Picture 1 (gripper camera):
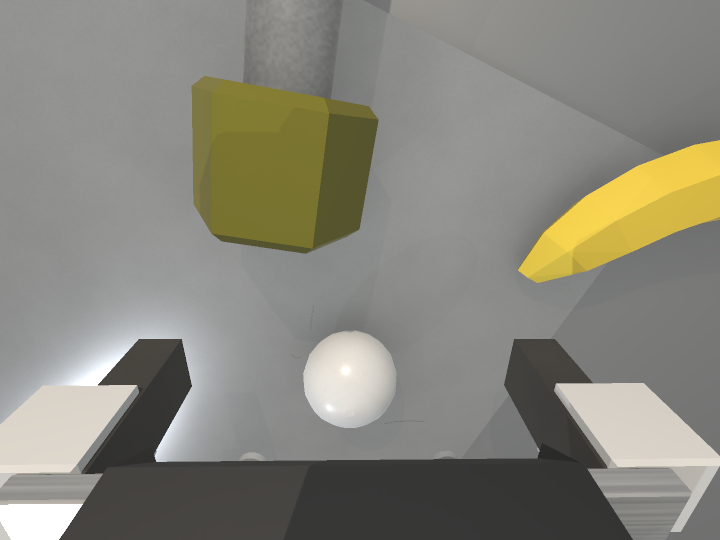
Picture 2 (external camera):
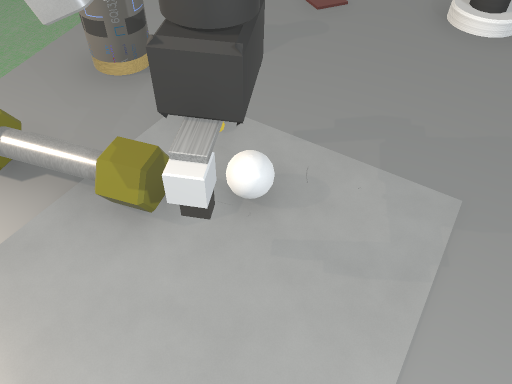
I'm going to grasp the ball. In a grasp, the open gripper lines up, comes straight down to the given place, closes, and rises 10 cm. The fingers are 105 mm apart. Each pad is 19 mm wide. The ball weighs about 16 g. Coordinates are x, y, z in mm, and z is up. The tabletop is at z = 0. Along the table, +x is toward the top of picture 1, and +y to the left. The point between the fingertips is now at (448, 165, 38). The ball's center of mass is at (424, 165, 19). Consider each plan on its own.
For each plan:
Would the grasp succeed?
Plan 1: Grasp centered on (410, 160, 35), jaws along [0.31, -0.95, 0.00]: No.
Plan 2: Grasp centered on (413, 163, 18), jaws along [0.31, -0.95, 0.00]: Yes.
